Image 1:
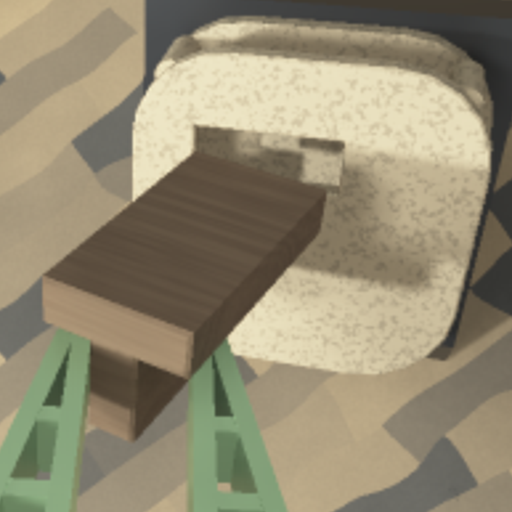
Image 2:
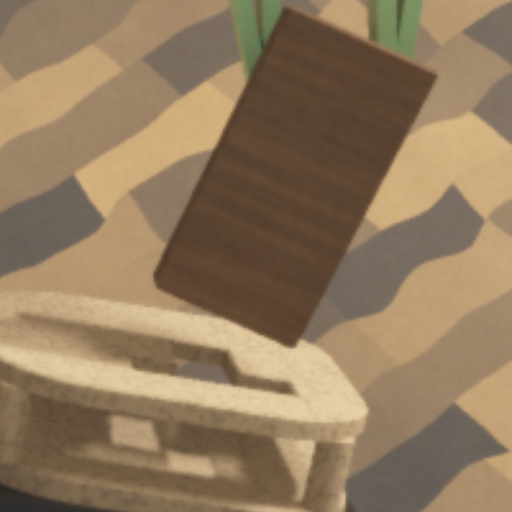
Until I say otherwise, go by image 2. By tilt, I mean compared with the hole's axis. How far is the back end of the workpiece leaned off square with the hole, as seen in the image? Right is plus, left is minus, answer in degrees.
15°
